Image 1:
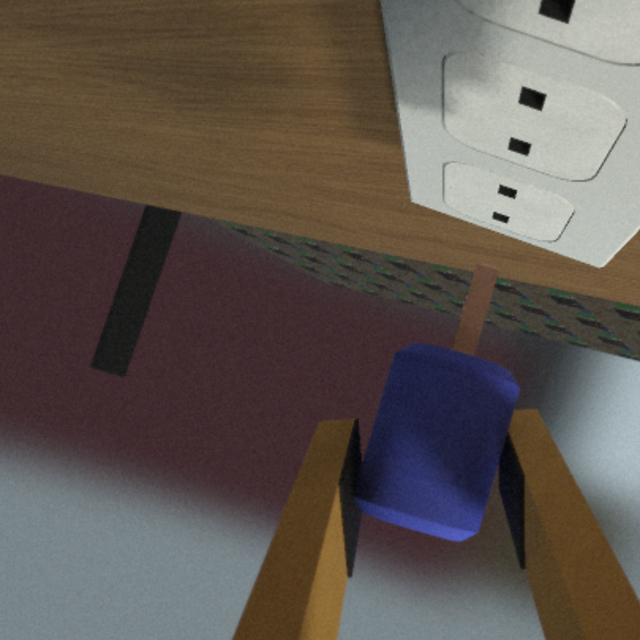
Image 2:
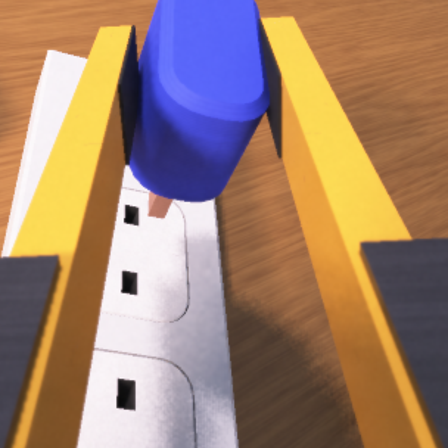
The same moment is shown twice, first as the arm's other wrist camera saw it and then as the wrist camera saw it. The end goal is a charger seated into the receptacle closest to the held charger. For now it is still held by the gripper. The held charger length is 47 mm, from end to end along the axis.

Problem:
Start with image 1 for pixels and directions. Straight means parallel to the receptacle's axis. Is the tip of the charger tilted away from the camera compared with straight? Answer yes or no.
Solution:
yes
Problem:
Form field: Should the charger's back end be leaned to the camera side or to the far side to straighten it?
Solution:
The back end should be leaned 4° to the far side.
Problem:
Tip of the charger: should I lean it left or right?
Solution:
Right.
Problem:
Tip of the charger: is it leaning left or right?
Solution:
Left.
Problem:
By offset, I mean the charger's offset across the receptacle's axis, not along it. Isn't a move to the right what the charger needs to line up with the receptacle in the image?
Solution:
No
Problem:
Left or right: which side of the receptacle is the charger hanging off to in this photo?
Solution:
right
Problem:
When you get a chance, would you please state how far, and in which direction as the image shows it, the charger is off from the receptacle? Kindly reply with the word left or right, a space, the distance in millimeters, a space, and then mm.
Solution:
right 3 mm
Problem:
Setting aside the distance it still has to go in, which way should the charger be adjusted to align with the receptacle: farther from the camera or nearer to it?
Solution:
Nearer
